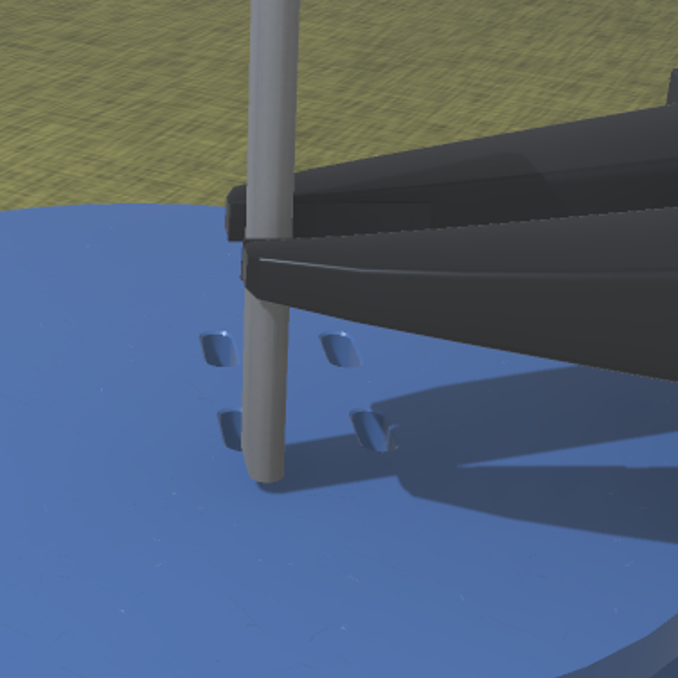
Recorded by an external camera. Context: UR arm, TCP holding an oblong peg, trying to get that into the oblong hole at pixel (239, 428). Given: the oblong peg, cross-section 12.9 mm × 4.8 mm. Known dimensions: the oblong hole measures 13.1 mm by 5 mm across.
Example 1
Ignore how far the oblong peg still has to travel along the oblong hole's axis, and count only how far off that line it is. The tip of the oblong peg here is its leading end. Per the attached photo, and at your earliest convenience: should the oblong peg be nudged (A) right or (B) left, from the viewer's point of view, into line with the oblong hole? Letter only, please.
B
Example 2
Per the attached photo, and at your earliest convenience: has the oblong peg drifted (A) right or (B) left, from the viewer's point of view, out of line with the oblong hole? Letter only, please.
A
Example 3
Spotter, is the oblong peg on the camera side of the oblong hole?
Yes
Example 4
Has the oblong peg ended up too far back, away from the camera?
No
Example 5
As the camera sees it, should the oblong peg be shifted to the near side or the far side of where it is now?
the far side
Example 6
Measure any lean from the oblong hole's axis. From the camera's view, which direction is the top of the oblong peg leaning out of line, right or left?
Left
